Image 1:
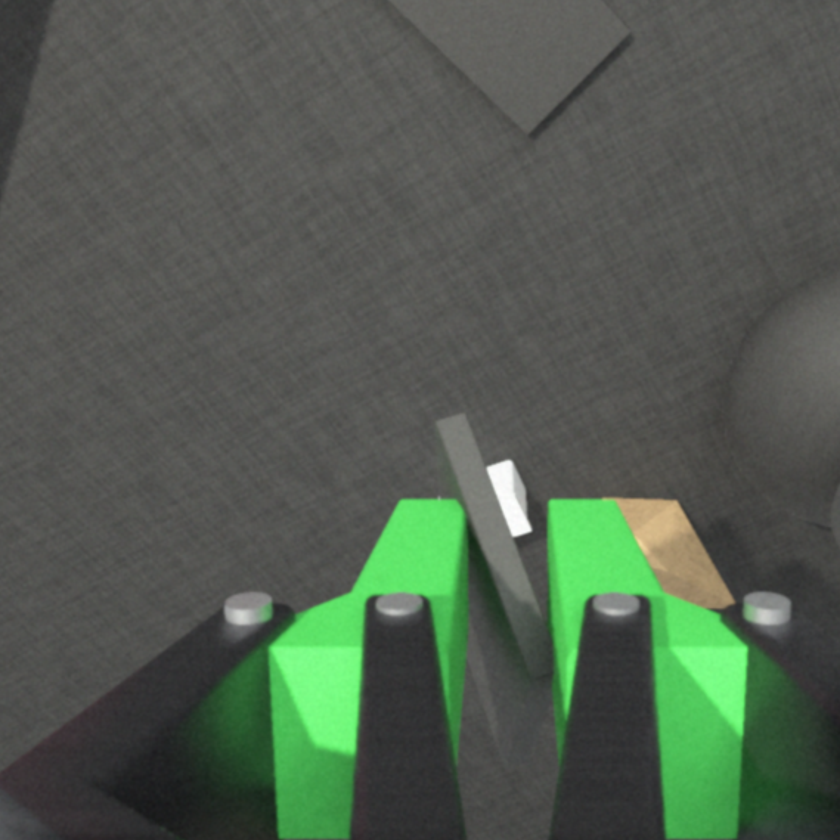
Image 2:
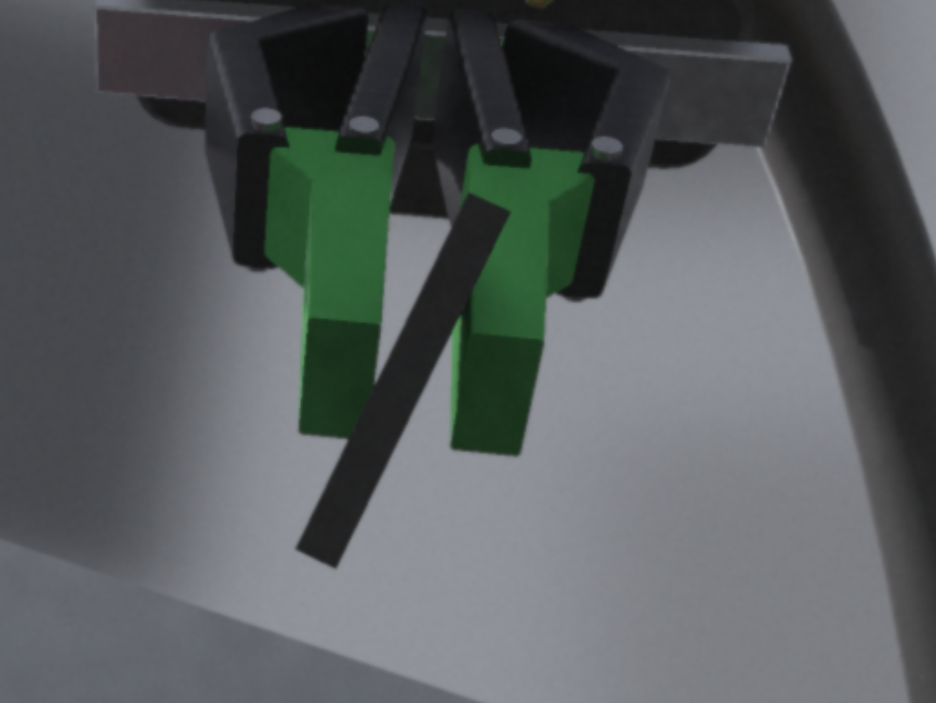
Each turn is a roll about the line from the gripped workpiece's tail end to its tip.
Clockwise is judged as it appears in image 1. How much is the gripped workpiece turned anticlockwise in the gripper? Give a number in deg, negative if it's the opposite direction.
20

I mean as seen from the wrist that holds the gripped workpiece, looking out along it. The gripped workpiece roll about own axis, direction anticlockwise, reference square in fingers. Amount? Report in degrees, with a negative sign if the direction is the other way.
20

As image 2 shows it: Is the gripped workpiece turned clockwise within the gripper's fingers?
Yes
